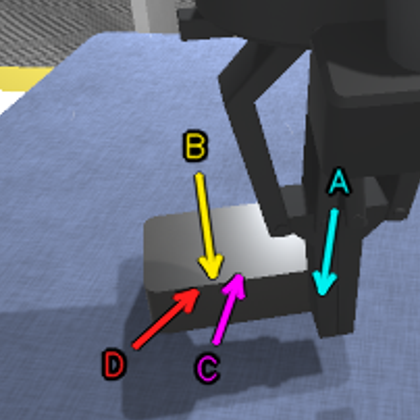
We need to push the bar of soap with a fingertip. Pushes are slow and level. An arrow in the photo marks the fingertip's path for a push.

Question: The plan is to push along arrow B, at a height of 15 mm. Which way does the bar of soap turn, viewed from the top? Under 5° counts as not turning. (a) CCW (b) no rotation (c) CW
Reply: a
